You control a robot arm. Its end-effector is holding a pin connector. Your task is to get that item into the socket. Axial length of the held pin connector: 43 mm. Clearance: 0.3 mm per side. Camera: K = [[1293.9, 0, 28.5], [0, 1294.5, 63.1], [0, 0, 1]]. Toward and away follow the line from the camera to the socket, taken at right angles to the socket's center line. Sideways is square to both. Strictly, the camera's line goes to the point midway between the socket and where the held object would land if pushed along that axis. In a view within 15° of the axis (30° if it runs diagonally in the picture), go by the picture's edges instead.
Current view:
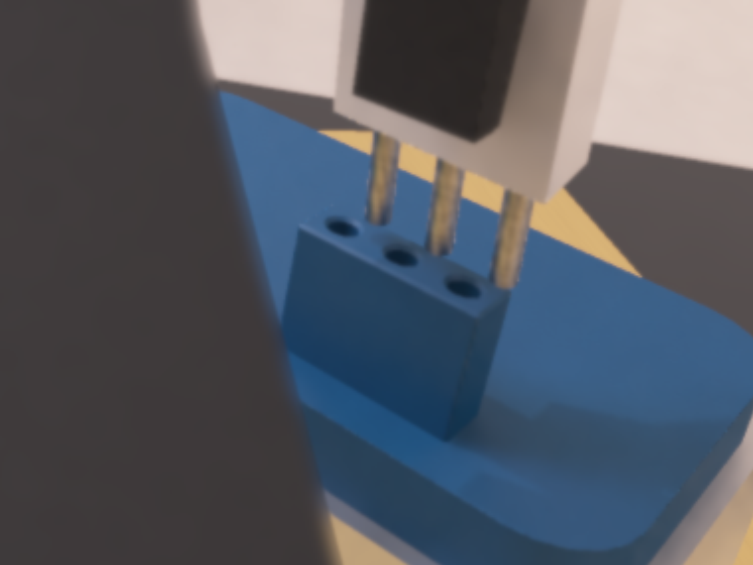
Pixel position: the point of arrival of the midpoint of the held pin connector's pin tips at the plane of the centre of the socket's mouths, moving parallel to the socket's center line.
x=433, y=267

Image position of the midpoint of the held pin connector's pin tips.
x=438, y=247

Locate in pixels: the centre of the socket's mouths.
x=402, y=255

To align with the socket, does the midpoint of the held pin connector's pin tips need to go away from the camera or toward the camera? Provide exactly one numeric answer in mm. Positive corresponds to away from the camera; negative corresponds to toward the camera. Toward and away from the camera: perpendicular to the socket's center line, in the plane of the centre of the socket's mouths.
1

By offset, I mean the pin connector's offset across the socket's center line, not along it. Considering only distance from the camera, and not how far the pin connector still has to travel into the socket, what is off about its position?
It is too close to the camera

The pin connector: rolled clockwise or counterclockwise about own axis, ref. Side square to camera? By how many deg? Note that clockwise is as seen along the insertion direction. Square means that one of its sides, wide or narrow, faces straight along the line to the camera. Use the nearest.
25.1° clockwise

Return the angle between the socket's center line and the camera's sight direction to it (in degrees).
59.2

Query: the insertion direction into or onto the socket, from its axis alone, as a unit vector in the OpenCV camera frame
[-0.07, 0.90, 0.43]

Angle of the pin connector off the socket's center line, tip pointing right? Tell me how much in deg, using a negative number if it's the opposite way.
3.9

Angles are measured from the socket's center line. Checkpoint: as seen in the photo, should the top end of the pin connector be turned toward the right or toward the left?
right

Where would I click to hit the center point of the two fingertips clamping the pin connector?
x=466, y=87

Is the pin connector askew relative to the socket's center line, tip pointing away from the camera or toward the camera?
away

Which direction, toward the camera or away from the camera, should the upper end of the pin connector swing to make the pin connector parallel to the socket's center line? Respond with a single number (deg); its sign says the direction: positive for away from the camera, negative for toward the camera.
10.0
